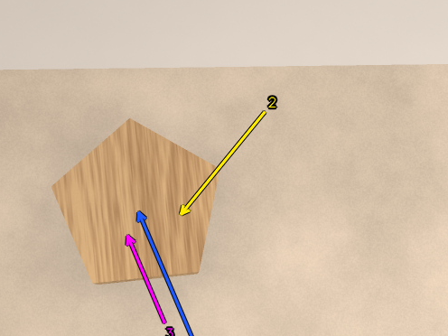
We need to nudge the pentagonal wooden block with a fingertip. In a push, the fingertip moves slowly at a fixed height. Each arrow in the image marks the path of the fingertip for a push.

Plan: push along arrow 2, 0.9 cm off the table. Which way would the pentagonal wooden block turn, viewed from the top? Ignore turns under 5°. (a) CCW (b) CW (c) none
b
